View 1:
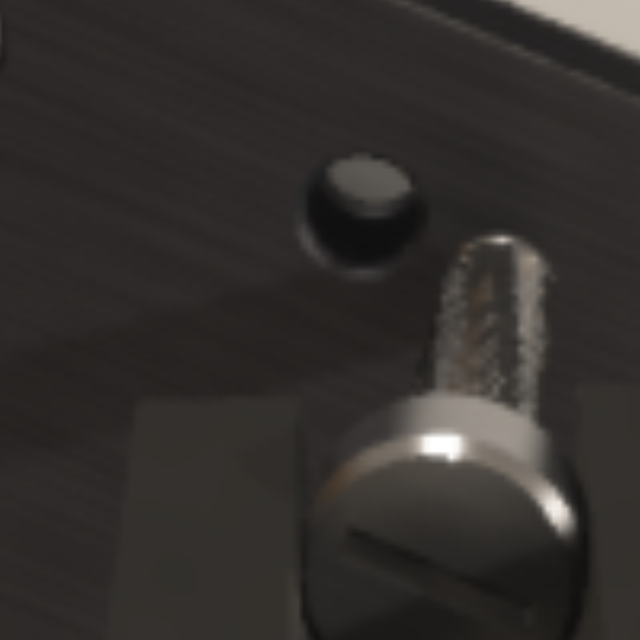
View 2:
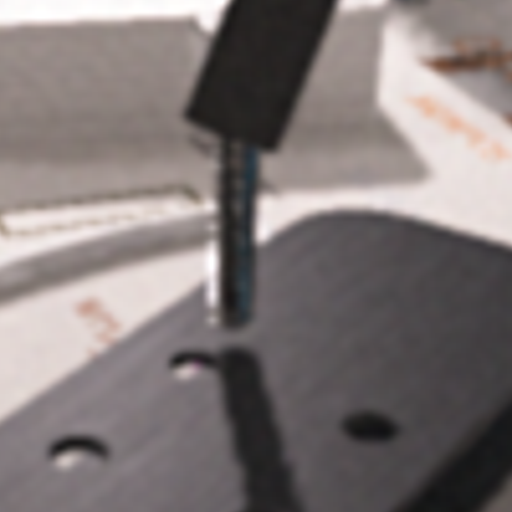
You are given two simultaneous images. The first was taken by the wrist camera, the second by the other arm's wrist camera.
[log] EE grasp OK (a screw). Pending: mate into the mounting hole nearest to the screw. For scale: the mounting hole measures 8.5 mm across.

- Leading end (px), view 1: x=499, y=286
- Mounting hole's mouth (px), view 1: x=361, y=216
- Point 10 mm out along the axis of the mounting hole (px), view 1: x=354, y=252
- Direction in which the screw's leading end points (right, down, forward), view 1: [0.10, -0.19, 0.98]
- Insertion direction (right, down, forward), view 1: [0.04, -0.19, 0.98]
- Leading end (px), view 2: x=231, y=319
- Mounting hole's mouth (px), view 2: x=196, y=364
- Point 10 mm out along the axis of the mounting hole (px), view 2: x=198, y=311
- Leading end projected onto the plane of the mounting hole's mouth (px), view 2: x=231, y=338
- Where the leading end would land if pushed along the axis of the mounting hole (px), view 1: x=499, y=272
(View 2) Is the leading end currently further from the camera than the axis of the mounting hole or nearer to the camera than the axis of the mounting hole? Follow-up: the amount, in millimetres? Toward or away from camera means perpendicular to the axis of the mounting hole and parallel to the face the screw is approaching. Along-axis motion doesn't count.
Further, 9.3 mm
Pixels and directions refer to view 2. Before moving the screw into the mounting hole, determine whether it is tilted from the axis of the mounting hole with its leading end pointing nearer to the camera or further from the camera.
Further
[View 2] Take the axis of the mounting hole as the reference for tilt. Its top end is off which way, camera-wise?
Toward the camera.
